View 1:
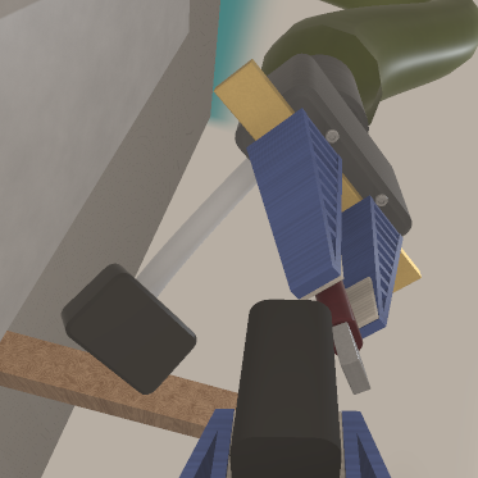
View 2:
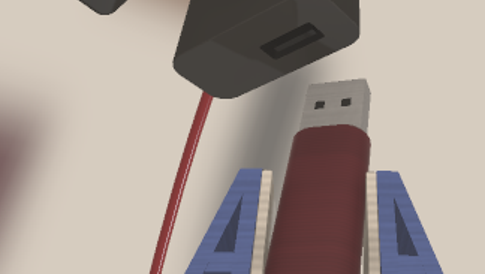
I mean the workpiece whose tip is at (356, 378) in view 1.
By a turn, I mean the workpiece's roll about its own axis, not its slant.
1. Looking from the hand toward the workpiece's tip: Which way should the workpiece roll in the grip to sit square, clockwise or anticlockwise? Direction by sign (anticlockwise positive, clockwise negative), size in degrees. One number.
-18
